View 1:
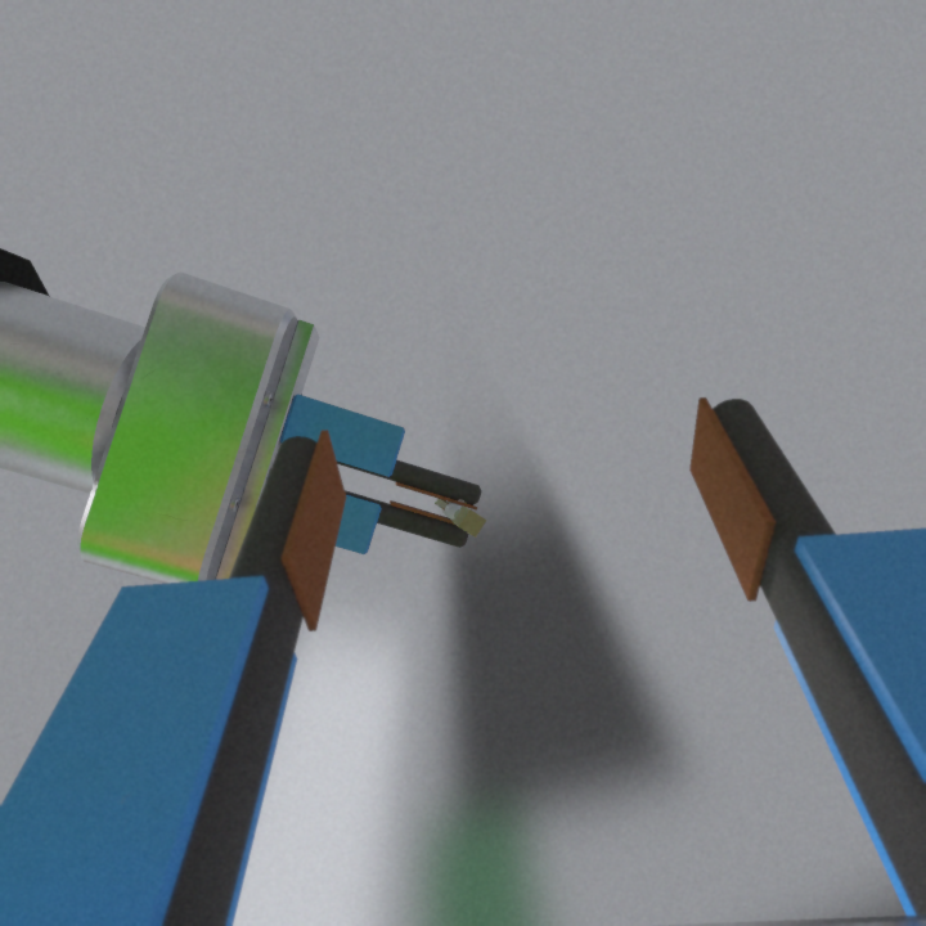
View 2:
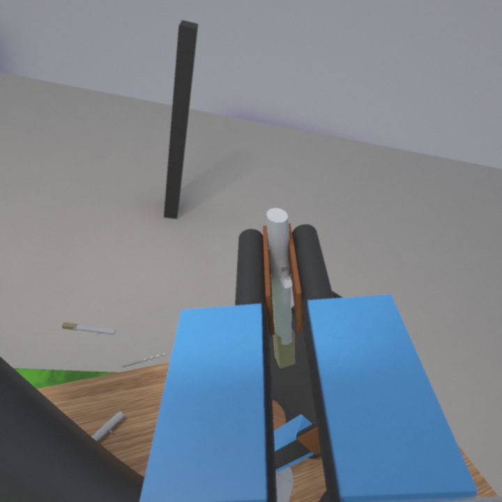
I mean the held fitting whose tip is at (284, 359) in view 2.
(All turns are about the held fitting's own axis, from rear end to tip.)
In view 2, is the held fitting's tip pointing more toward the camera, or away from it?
away

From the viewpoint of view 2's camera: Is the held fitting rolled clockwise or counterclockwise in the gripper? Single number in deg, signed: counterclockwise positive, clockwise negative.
16

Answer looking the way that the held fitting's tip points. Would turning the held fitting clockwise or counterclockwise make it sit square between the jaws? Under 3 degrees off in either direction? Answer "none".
clockwise

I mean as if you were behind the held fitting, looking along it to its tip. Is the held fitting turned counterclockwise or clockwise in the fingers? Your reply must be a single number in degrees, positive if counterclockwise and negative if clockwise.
16

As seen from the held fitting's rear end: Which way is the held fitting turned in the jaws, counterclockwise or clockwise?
counterclockwise
